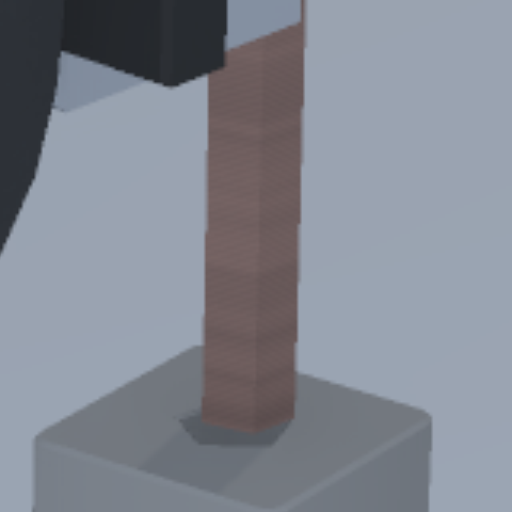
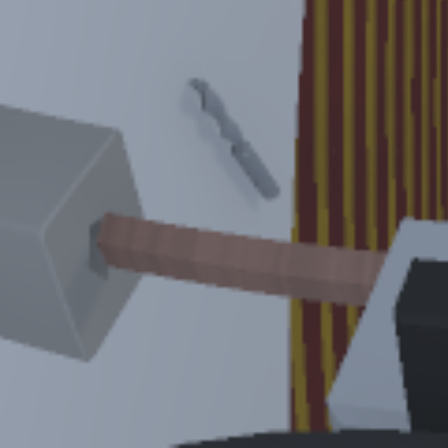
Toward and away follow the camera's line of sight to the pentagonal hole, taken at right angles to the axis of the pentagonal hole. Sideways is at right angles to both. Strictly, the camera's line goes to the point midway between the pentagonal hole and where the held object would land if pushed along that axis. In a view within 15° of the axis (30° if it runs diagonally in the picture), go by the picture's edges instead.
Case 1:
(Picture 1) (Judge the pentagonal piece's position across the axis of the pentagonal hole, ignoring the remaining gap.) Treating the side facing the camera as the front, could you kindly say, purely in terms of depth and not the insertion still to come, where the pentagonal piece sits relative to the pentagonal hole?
Behind it
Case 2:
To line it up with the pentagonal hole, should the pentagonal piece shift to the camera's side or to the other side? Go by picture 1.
the camera's side
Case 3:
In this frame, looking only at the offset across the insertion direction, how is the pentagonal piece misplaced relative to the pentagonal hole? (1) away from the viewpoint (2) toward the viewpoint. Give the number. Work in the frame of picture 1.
1
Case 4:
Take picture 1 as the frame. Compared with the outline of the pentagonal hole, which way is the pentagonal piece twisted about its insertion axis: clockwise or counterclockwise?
It's twisted clockwise.
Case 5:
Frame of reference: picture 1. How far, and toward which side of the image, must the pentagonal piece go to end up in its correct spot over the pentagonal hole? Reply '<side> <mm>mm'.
left 1mm
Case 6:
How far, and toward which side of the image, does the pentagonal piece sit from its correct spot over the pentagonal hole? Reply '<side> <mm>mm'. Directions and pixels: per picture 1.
right 1mm
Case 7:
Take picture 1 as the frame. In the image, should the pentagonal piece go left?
Yes
